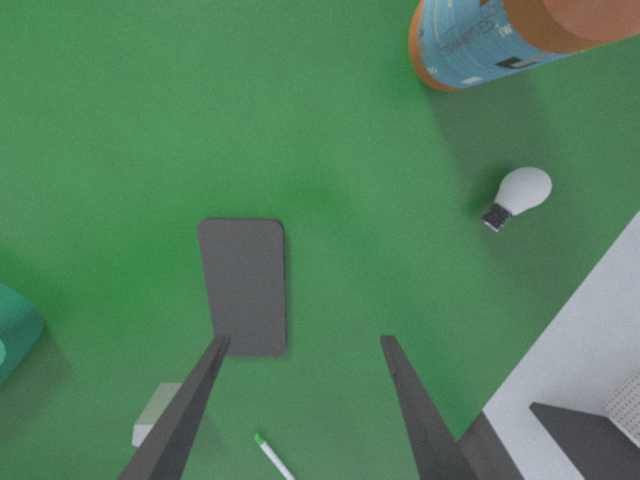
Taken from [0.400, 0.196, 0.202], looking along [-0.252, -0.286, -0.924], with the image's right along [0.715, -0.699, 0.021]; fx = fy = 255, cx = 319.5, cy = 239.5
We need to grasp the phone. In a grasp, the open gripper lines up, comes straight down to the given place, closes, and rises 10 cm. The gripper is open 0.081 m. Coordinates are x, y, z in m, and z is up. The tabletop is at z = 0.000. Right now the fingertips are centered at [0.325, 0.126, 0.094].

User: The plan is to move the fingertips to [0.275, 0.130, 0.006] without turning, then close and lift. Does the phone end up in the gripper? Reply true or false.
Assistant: false

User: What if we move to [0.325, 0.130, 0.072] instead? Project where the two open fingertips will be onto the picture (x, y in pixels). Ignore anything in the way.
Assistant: [237, 308] and [367, 308]

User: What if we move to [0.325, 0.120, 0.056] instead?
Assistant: [254, 301] and [372, 302]

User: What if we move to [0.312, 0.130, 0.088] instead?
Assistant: [214, 339] and [356, 339]

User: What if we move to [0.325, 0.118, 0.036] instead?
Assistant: [262, 287] and [368, 288]

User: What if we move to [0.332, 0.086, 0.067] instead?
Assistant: [297, 335] and [415, 335]

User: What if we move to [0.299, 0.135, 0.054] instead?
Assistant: [214, 309] and [329, 309]

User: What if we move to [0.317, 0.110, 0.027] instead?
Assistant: [266, 293] and [365, 293]
